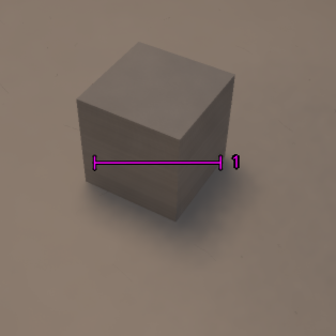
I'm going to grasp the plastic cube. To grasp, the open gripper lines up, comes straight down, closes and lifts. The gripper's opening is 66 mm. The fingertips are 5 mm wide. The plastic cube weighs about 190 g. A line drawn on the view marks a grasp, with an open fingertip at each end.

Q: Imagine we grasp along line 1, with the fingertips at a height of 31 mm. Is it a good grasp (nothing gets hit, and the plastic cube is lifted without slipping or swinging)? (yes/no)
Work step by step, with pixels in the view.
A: Open fingertips: [94, 162] and [220, 162]
Way in: clear.
The fingers overlap it by 29 mm from their tips.
They meet a corner or a slope.
That's too steep for friction to hold.
Answer: no
